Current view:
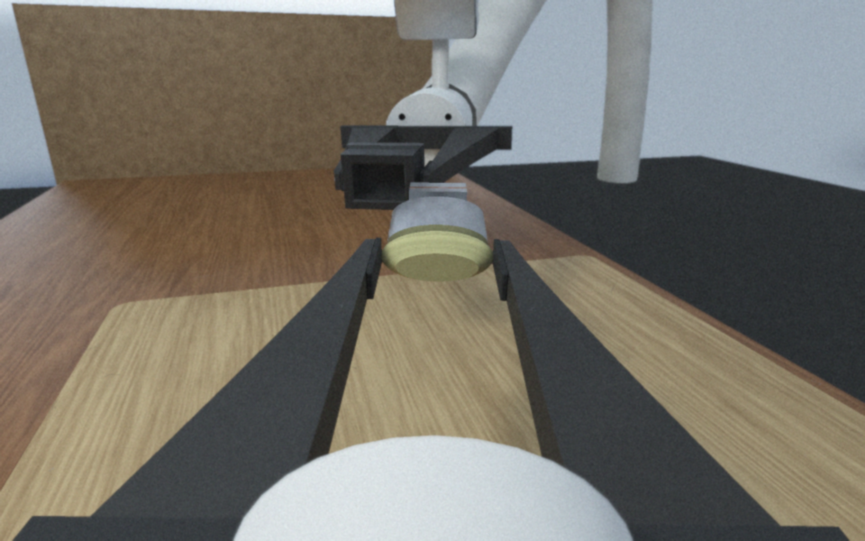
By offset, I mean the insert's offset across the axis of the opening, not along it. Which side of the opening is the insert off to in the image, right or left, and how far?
Right, 31 mm
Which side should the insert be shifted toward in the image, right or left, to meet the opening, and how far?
Left, 31 mm
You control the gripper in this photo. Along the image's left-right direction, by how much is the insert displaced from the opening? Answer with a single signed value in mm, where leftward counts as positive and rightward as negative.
-31 mm
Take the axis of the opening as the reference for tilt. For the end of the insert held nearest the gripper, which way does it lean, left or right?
right
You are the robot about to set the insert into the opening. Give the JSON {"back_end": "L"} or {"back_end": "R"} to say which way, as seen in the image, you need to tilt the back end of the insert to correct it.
{"back_end": "L"}
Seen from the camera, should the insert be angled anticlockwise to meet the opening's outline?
Yes
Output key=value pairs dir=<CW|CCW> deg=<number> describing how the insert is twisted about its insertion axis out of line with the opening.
dir=CW deg=2
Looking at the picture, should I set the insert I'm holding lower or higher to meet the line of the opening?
higher
